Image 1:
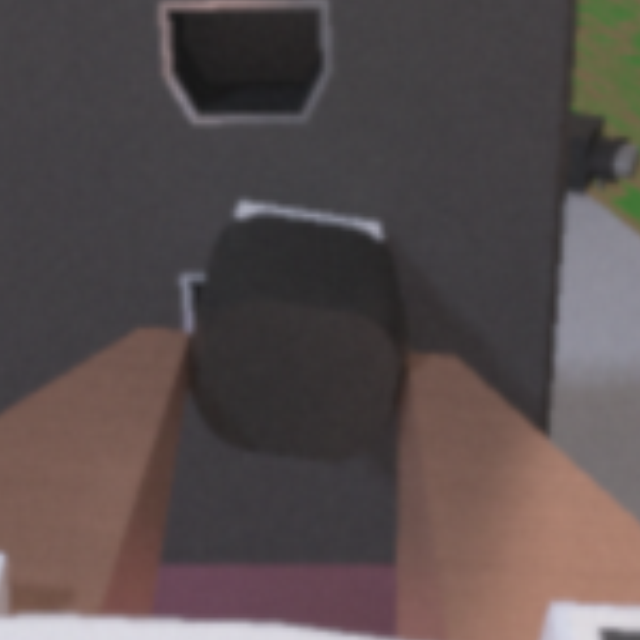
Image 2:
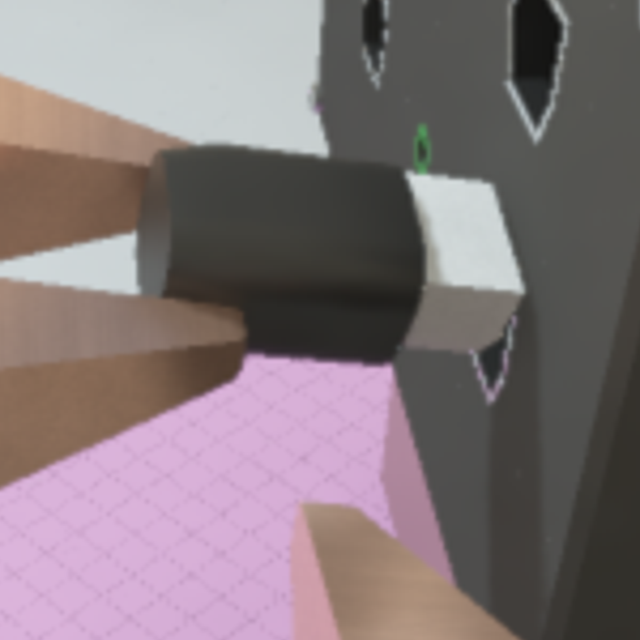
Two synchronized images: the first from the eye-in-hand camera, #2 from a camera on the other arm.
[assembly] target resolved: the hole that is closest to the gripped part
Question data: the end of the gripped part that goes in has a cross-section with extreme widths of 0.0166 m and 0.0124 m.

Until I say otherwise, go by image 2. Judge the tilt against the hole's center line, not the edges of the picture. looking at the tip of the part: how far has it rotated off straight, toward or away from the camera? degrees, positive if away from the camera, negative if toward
+9°
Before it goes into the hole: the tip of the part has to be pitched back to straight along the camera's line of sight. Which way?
Toward the lens
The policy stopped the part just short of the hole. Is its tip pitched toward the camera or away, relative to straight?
Its tip is pitched away from the camera.
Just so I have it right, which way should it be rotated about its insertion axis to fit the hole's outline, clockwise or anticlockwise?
Anticlockwise
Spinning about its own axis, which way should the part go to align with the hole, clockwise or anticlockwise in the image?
It should go anticlockwise.
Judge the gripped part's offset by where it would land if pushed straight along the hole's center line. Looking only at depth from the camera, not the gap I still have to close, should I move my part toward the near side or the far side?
Toward the far side.
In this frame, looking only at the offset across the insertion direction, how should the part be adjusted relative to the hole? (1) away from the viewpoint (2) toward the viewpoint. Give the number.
1
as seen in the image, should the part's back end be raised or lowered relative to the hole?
it should be lowered.
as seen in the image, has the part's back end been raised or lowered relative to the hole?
it's been raised.
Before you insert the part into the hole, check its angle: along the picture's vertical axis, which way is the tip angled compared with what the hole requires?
Down
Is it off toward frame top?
Yes
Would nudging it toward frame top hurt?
Yes
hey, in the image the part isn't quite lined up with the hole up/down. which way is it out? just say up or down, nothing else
up
